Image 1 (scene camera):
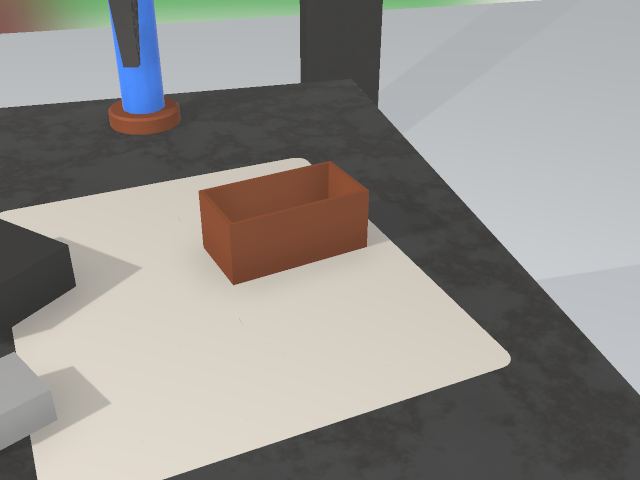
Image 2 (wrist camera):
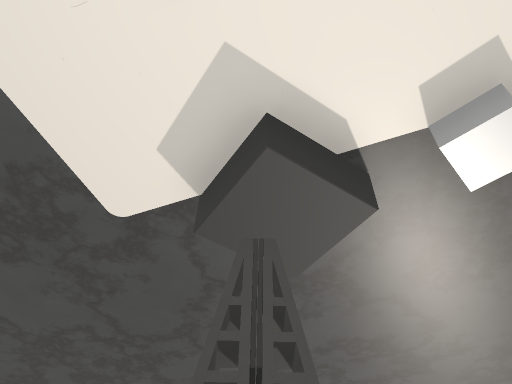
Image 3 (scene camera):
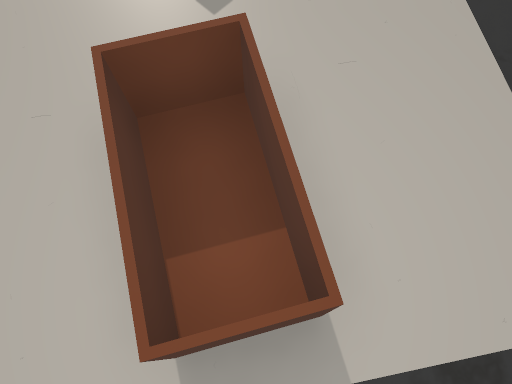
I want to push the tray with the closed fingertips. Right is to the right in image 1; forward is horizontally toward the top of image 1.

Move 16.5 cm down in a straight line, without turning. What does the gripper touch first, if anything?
Nothing
